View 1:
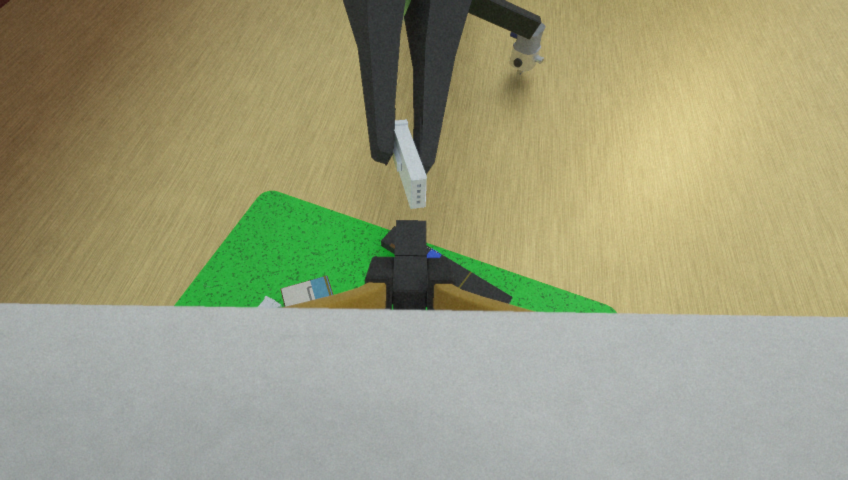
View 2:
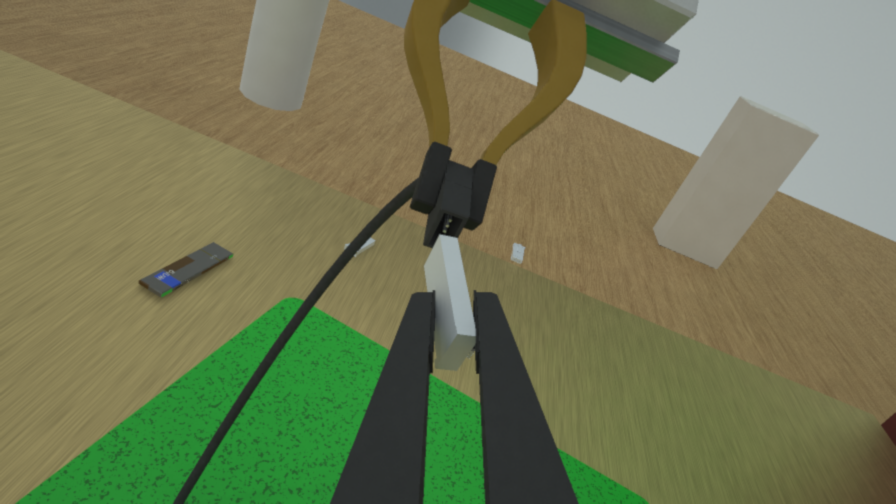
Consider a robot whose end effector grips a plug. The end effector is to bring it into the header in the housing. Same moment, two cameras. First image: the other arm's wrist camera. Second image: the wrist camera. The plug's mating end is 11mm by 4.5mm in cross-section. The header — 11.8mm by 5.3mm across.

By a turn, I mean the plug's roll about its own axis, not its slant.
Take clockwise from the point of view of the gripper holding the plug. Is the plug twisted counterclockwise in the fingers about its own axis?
no
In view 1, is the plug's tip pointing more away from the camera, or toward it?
toward
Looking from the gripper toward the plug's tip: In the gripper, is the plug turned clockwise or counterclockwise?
clockwise
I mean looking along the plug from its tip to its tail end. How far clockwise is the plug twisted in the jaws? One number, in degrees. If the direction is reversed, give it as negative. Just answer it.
-21.8
